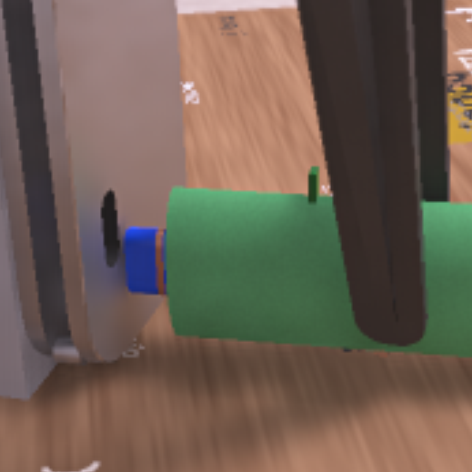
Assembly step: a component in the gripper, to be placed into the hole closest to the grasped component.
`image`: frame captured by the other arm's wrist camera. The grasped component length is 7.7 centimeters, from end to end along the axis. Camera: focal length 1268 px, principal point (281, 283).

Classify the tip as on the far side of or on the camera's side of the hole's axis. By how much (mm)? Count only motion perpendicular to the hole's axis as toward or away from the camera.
10.0 mm to the far side

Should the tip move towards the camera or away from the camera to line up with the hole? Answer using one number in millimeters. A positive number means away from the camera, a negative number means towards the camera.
-10.0

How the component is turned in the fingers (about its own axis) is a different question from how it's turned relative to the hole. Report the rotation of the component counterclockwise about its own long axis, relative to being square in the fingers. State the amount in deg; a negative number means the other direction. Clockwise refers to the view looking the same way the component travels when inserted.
-23

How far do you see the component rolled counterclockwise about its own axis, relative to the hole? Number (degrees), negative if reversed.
0

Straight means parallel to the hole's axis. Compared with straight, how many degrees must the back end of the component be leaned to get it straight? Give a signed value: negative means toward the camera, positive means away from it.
-6°

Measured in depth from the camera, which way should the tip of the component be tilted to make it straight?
Away from the camera

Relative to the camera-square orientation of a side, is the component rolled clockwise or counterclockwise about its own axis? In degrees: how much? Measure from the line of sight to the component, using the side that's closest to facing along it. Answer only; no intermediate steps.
28° counterclockwise

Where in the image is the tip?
(129, 260)

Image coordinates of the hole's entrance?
(110, 229)

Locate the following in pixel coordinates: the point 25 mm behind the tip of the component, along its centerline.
(257, 268)

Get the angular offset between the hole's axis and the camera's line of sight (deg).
68

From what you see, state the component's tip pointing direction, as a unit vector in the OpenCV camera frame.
[-0.99, -0.07, 0.14]

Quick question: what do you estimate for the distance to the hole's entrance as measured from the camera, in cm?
23.7 cm

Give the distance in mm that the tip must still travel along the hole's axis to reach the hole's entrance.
0.5 mm

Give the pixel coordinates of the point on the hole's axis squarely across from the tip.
(112, 229)

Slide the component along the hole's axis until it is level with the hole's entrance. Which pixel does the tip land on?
(126, 259)

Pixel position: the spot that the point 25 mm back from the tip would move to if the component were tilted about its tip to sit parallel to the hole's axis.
(253, 274)
